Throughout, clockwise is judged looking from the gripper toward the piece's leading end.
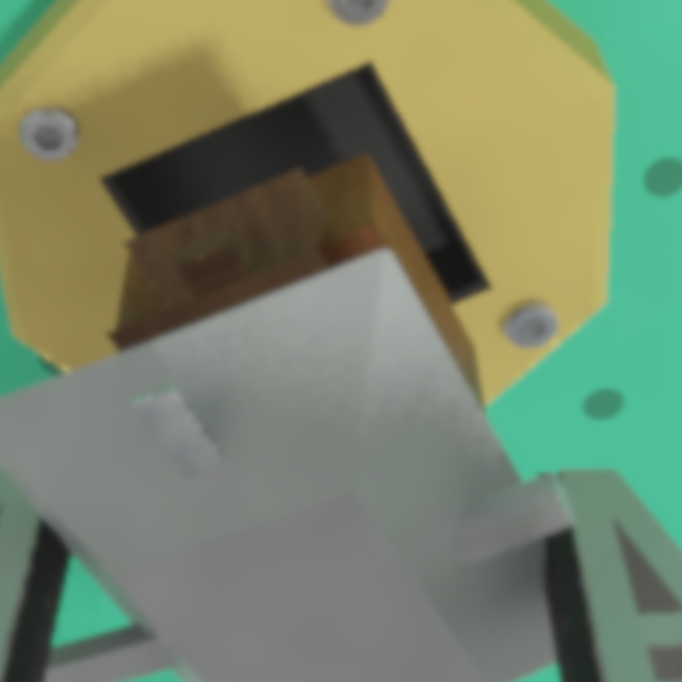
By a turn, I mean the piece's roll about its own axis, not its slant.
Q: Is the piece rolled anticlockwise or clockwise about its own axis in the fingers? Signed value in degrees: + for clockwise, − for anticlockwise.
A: -27

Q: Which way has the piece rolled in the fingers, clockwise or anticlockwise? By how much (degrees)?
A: anticlockwise, 27 degrees
